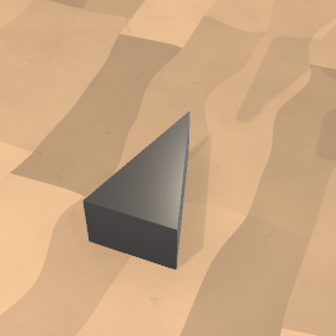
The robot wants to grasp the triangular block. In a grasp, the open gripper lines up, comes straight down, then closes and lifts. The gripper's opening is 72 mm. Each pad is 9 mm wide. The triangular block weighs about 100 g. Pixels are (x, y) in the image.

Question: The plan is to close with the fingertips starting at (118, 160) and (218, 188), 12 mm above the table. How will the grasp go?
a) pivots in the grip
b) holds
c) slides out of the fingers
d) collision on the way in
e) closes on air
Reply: b
